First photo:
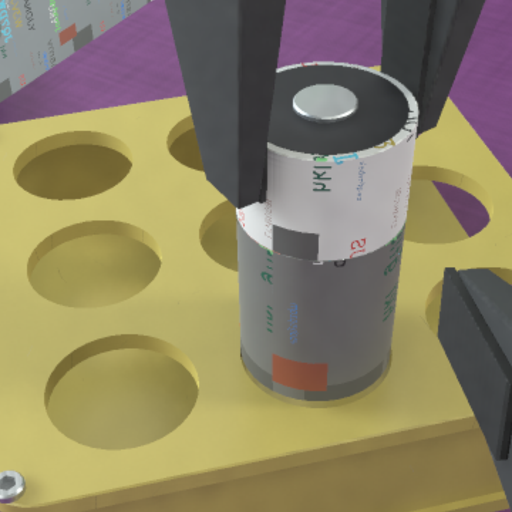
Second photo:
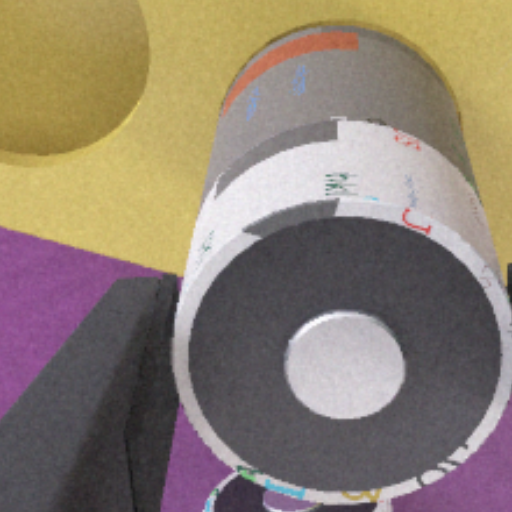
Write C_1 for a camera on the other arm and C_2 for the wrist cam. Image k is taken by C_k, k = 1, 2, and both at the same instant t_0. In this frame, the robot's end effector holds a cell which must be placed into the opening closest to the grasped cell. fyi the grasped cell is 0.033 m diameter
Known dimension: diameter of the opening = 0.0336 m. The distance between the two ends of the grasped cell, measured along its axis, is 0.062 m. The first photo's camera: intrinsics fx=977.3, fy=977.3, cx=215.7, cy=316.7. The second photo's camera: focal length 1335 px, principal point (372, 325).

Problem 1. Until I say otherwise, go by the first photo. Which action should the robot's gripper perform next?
It's lined up and straight, so guide it straight in.
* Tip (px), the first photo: (315, 346)
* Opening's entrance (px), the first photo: (315, 350)
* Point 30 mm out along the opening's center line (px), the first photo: (320, 246)
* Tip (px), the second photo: (338, 145)
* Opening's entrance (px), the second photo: (340, 141)
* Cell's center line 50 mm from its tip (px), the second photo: (343, 310)
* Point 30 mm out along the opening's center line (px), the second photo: (343, 228)
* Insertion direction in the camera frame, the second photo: [-0.03, -0.46, 0.89]
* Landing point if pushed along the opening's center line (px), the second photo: (338, 141)
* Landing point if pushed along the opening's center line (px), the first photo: (314, 351)
